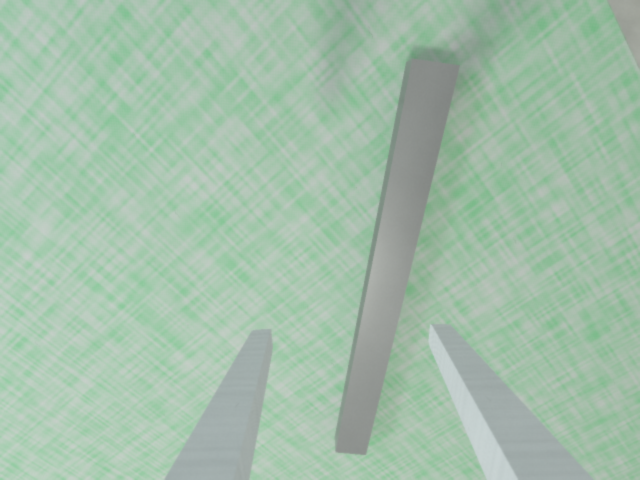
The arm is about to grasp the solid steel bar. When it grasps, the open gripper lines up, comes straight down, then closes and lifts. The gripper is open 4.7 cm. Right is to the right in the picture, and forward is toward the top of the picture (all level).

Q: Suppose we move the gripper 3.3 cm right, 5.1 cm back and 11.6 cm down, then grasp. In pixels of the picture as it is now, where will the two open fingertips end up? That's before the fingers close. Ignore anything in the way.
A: (347, 292) and (418, 290)

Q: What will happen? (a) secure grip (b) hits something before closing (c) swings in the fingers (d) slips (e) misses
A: a
